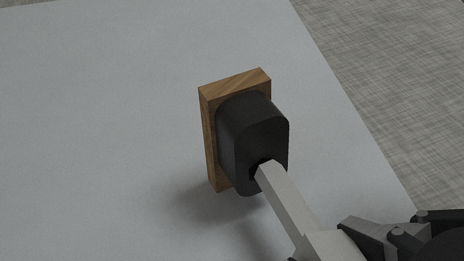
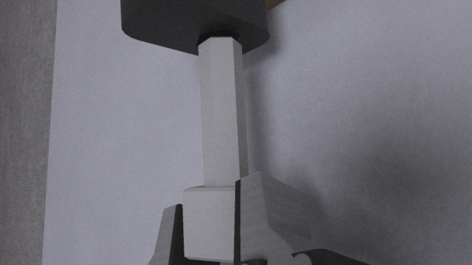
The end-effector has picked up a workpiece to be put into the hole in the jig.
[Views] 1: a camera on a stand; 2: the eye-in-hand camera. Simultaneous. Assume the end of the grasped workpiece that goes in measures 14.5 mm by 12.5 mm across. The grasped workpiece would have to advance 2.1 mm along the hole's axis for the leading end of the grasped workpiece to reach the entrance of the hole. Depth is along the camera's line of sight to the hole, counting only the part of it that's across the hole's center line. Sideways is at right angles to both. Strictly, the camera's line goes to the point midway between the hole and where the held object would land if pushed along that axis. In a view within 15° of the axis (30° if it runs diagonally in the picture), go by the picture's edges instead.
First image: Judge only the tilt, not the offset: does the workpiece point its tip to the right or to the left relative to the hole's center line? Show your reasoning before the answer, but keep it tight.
Tip at (267, 169)
50 mm back along its center line: (318, 252)
If it were straight, that would be at (325, 248)
The difference has a component of 8.1 px to the left
At about 2.45 px/mm, that's 8.1 / 2.45 = 3.3 mm
Its back end leans asin(3.3 / 50) = 4° that way, so its tip points to the right
Final answer: right
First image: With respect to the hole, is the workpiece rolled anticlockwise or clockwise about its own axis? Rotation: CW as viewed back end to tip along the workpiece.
clockwise
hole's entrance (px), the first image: (262, 169)
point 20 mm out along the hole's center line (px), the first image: (283, 198)
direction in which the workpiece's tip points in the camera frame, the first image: [-0.38, -0.62, 0.69]
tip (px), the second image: (220, 43)
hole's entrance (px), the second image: (218, 40)
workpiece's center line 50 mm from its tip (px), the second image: (227, 195)
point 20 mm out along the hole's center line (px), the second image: (223, 97)
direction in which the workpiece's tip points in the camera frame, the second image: [-0.05, -0.99, 0.10]
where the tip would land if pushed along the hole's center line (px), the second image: (219, 37)
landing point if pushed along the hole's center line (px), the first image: (265, 167)
